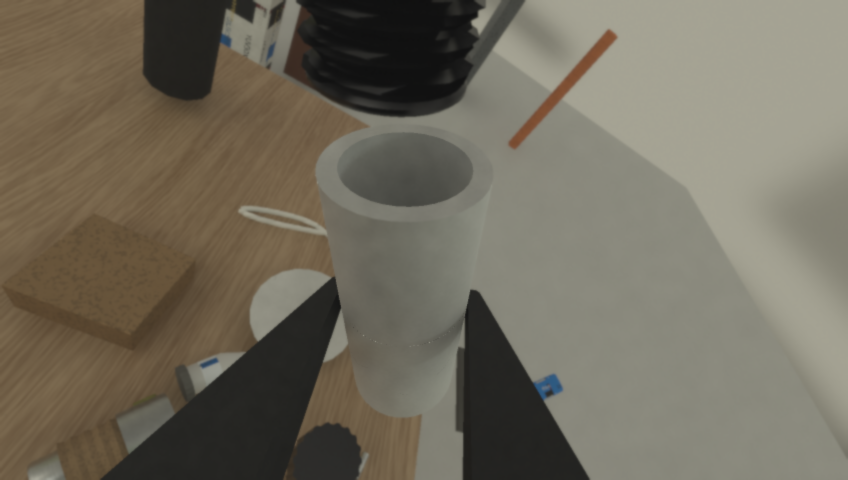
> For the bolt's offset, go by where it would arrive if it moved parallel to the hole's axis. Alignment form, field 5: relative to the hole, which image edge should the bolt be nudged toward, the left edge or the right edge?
Right edge
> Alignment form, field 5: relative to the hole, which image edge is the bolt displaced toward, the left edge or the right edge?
Left edge
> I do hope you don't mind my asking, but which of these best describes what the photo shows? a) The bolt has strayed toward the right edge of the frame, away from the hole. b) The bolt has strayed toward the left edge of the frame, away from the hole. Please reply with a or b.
b
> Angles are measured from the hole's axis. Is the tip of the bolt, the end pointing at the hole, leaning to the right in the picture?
No
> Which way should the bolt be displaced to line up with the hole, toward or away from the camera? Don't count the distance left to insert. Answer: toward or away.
away
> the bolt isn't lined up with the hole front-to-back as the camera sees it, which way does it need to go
back, away from the camera
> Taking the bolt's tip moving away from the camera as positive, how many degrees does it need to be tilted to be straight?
-2°
